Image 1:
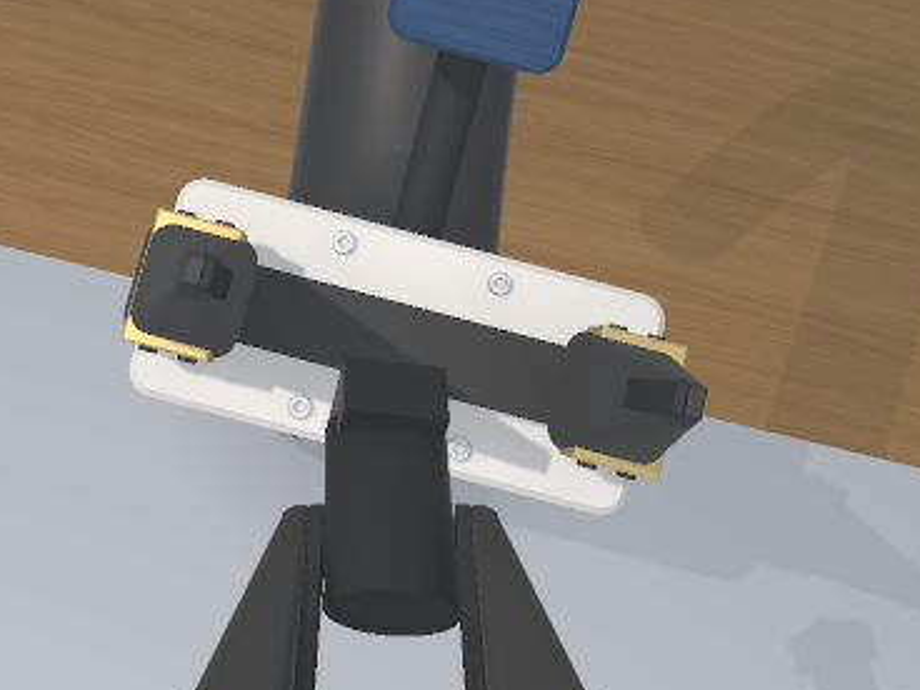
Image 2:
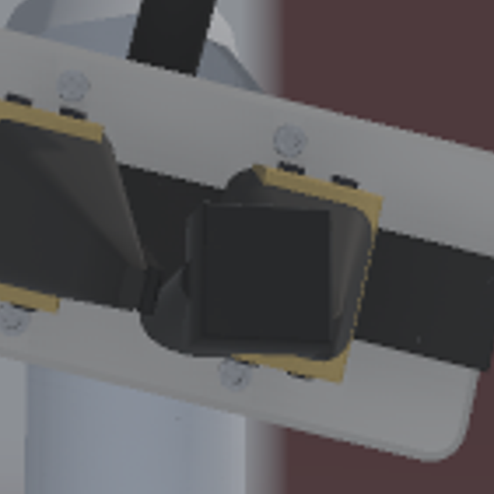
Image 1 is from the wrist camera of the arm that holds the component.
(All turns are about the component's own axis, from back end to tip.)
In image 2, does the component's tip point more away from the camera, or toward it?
Toward
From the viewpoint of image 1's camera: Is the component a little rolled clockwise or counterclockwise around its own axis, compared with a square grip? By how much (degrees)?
11 deg clockwise
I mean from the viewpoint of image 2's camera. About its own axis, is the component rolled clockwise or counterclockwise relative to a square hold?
Counterclockwise
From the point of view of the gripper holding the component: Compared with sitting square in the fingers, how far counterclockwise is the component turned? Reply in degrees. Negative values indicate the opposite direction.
-11
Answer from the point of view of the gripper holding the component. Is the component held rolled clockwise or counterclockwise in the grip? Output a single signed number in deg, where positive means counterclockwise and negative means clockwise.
-11
